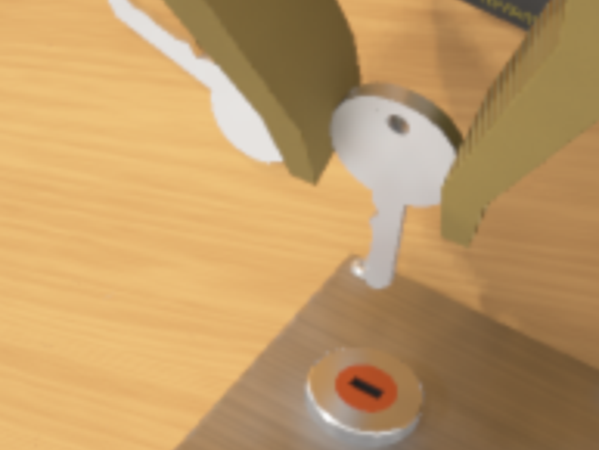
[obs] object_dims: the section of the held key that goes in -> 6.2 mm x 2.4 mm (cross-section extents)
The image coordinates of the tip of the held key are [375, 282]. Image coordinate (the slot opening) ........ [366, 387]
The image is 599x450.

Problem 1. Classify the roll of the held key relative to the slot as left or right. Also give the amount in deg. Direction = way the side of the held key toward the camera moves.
Hard to tell from this view: probably between 8° left and 23° right. A closer look or another angle would help.

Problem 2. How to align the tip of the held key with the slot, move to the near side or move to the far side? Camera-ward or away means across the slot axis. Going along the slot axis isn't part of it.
near side

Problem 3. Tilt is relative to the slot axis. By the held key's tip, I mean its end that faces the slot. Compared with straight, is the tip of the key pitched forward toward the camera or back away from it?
The tip is pitched back away from the camera.

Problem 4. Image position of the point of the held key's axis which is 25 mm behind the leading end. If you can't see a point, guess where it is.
[388, 204]

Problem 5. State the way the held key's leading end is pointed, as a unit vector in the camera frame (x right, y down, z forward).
[-0.09, 0.50, 0.86]

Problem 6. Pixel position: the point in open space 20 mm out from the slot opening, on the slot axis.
[387, 311]

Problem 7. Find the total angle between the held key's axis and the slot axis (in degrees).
17°
